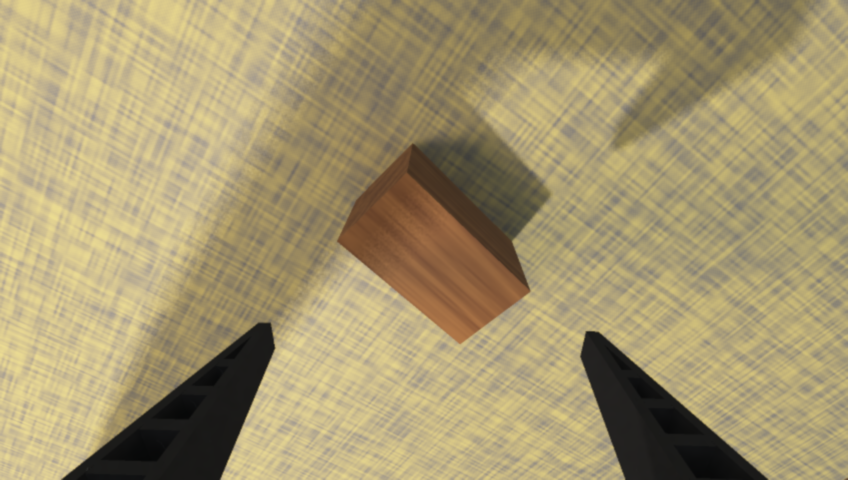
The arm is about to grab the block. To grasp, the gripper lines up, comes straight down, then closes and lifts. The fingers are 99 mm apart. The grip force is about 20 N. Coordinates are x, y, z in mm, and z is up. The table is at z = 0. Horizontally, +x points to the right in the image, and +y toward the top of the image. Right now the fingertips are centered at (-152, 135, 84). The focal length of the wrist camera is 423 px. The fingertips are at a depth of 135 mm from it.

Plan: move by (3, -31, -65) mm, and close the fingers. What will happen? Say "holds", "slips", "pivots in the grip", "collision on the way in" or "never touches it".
slips

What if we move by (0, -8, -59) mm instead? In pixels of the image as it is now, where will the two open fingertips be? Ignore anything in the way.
(320, 267) and (538, 272)

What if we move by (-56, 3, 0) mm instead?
(96, 325) and (406, 333)

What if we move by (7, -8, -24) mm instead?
(317, 313) and (578, 319)

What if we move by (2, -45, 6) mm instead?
(293, 448) and (573, 456)

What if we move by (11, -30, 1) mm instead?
(317, 407) and (602, 416)

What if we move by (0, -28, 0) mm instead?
(285, 399) and (569, 407)
